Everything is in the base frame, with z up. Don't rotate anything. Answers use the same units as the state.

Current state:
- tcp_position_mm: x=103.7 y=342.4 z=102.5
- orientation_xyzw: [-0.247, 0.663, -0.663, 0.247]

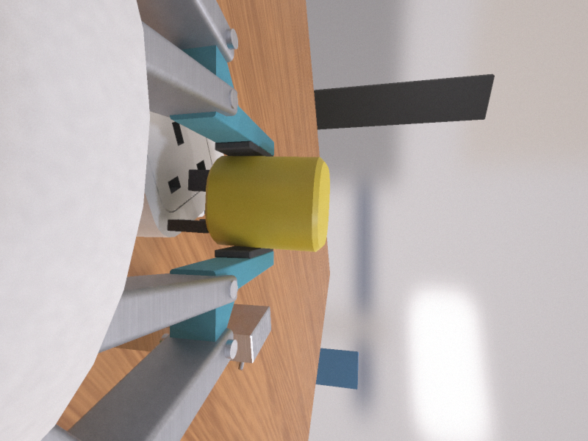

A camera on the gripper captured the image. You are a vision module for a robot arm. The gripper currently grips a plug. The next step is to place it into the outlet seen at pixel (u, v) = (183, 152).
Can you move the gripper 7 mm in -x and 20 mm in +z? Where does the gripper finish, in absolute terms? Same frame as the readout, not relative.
x=96.7 y=342.4 z=122.5
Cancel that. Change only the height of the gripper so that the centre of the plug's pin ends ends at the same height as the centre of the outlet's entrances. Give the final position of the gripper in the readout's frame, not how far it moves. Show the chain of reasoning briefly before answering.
Now at x=103.7 y=342.4 z=102.5
Move by x=0.0 y=0.0 z=-3.8
x: 103.7 + 0.0 = 103.7
y: 342.4 + 0.0 = 342.4
z: 102.5 - 3.8 = 98.7
Answer: x=103.7 y=342.4 z=98.7
